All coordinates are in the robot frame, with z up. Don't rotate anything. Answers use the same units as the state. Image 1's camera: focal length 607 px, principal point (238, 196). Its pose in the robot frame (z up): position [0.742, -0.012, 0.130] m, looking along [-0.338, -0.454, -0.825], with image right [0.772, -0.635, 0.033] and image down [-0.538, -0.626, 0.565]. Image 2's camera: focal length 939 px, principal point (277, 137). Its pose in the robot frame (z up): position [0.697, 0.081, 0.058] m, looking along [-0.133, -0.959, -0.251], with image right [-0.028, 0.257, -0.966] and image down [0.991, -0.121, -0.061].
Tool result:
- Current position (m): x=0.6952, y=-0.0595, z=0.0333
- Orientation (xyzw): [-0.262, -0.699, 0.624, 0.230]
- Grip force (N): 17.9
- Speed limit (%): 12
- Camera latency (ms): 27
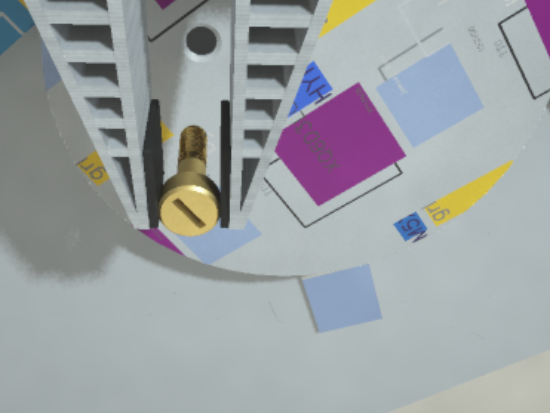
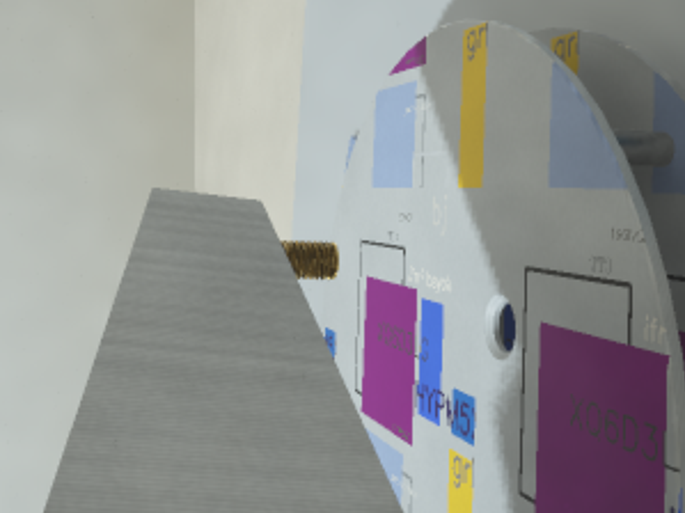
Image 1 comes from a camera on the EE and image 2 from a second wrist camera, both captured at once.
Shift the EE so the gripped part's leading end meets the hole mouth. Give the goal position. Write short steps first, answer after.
Now at x=0.6952, y=-0.0595, z=0.0333
Move by x=0.0092, y=0.0086, z=-0.0236
x: 0.6952 + 0.0092 = 0.7044
y: -0.0595 + 0.0086 = -0.0509
z: 0.0333 - 0.0236 = 0.0097
Answer: x=0.7044, y=-0.0509, z=0.0097
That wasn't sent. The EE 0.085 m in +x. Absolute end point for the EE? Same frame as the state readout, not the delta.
x=0.7802, y=-0.0595, z=0.0333
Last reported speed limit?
12%
